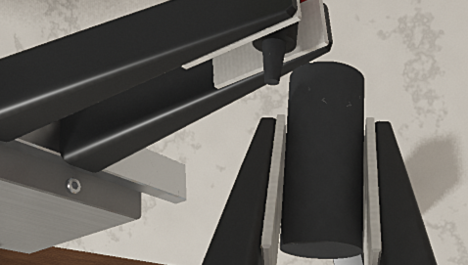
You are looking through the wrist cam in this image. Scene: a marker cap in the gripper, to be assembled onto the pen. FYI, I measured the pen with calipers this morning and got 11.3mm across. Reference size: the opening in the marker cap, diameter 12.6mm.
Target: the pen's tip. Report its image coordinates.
(271, 82)

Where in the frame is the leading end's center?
(327, 78)

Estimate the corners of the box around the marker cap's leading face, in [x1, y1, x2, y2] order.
[289, 60, 364, 95]

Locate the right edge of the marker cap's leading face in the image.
(364, 80)

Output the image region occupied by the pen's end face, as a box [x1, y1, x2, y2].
[264, 79, 279, 85]

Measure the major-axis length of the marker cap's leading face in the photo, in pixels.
75

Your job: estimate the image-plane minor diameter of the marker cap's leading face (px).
35

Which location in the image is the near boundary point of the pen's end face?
(271, 79)

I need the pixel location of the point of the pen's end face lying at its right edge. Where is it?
(279, 82)

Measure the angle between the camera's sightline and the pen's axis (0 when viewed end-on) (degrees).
65

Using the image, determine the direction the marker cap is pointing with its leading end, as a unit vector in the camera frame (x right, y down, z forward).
[0.04, -0.93, 0.35]

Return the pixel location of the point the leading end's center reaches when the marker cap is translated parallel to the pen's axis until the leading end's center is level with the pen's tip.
(327, 58)

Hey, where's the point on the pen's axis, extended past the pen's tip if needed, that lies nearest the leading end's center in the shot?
(270, 101)

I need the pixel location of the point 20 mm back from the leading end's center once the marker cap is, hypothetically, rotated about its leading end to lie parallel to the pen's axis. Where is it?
(324, 173)

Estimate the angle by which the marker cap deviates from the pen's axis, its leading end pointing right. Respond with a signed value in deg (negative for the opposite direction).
0

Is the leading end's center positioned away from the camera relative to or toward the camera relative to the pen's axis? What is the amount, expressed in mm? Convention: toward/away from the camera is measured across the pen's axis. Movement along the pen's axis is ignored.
13.1 mm toward

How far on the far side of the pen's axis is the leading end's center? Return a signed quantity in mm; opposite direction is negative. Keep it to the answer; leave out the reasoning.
-13.1

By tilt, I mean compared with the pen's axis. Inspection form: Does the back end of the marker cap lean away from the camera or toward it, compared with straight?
The back end leans 3° toward the camera.

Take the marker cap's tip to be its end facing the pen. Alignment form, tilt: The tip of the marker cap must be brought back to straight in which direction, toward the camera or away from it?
The tip must be brought back 3° toward the camera.

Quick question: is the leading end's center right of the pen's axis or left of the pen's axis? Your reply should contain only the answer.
Right

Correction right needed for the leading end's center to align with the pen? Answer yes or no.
No
